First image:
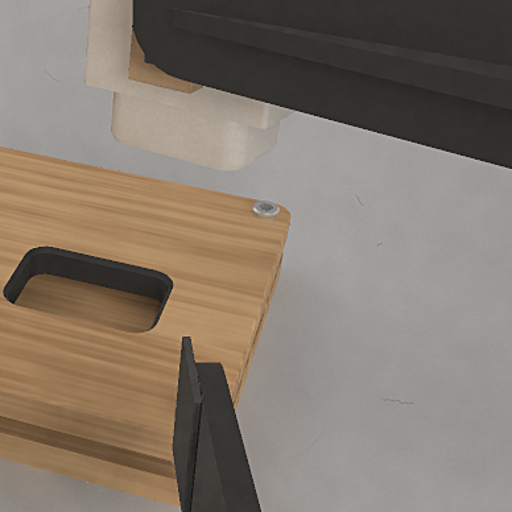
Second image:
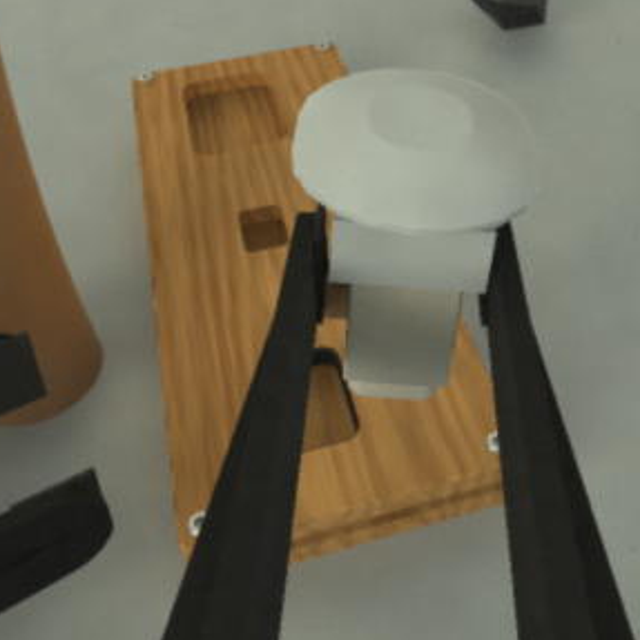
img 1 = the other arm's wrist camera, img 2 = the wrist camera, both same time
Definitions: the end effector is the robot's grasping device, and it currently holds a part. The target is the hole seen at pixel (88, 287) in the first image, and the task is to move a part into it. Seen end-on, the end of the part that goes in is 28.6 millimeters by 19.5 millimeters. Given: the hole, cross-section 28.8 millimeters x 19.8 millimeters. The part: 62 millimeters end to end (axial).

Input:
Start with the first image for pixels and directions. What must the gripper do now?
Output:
Tilt the part's tail end 9° to the near side, pivoting on its lower end. Twist it 17° counterclockwise, as seen from its tail end. Move the part 16.8 mm left and 16.8 mm to the near side. Then push it straight in.

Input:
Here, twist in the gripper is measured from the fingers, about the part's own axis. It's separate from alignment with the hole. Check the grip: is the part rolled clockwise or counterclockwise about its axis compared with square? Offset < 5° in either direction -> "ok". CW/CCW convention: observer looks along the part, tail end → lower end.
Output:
ok
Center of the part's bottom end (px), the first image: [192, 143]
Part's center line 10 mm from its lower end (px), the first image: [198, 93]
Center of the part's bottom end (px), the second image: [392, 353]
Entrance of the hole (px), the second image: [306, 397]
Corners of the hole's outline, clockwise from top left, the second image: [258, 364], [332, 346], [359, 434], [278, 455]
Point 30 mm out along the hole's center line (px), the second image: [293, 316]
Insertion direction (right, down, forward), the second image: [0.04, 0.77, 0.63]
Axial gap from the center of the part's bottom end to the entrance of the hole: 24.8 mm
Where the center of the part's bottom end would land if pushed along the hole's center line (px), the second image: [396, 419]
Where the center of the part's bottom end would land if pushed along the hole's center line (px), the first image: [177, 249]

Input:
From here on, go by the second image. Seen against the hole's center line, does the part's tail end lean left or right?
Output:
Right

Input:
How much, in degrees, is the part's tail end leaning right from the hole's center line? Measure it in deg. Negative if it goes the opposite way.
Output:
8
